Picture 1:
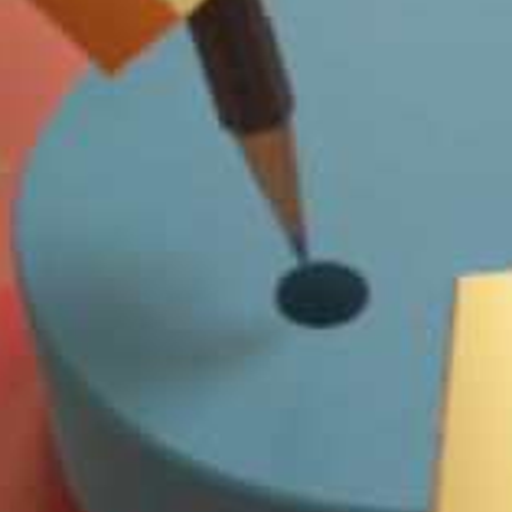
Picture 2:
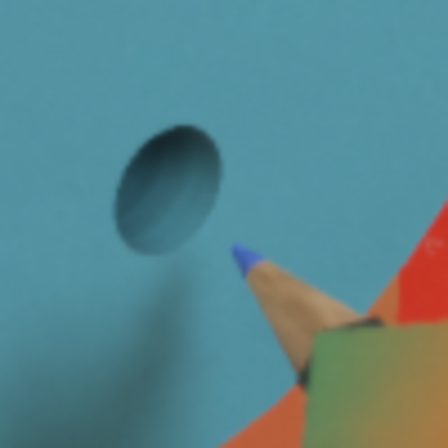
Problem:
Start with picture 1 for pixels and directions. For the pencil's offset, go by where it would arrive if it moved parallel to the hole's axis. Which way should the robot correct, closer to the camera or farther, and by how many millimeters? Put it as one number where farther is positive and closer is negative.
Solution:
+2.2 mm
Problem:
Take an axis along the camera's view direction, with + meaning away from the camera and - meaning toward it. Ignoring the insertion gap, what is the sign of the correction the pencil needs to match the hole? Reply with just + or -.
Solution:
+
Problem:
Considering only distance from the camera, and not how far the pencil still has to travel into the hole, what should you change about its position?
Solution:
Move it farther from the camera
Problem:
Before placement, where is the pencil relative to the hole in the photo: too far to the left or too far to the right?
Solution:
It's too far to the left.
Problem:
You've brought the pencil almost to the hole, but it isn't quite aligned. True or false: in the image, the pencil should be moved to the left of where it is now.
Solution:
False
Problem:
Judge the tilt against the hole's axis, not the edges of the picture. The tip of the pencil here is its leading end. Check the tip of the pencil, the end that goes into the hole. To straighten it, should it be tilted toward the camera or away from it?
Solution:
Away from it
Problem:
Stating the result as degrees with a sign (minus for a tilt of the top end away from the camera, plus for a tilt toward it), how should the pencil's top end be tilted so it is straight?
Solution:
+13°
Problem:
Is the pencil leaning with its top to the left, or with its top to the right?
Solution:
Top to the left
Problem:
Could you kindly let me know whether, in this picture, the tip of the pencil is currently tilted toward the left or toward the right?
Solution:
The tip is tilted toward the right.
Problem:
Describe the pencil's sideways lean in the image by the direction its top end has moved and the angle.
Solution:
Left, 10°
